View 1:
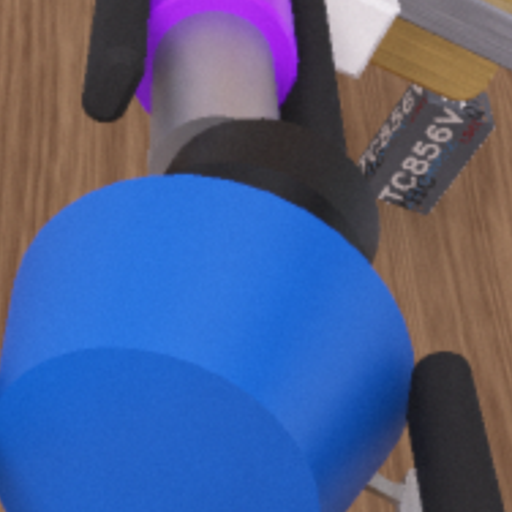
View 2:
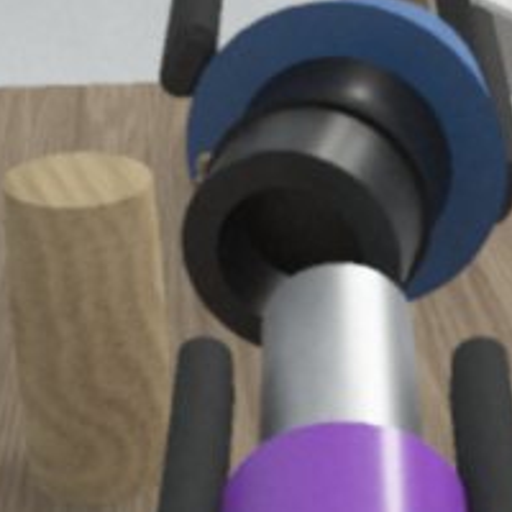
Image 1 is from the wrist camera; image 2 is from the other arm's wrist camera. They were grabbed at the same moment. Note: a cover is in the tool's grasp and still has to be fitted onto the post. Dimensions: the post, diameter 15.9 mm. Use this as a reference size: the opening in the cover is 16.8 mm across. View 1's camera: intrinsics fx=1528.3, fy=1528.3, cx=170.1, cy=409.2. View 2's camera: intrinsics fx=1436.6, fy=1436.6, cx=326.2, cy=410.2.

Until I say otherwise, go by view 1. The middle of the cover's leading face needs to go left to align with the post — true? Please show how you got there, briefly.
Leading end at (268, 218), post at (216, 177)
Gap along the axis ≈ 9.2 mm
Pushed straight on, it lands at (265, 176)
Its miss has a component of 49.3 px right
Scale that way ≈ 8.6 px/mm
Offset = 49.3 / 8.6 = 5.7 mm
Answer: Yes

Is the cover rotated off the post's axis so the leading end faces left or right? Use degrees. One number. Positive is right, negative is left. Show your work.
Leading end at (268, 218)
30 mm back along its center line: (198, 377)
If it were straight, that would be at (281, 383)
The difference has a component of 82.7 px left
At about 10.35 px/mm, that's 82.7 / 10.35 = 8.0 mm
Its tail end leans asin(8.0 / 30) = 15° that way, so its leading end points right
Answer: +15

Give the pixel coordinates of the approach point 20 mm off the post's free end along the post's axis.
(218, 272)

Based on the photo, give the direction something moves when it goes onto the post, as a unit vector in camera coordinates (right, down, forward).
[0.01, -0.63, 0.78]

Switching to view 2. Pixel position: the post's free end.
(337, 326)

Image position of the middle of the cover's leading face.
(289, 258)

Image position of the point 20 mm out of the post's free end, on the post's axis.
(334, 225)

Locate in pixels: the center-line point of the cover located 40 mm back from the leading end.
(364, 126)

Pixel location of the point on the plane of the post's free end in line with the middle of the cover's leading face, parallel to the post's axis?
(288, 307)
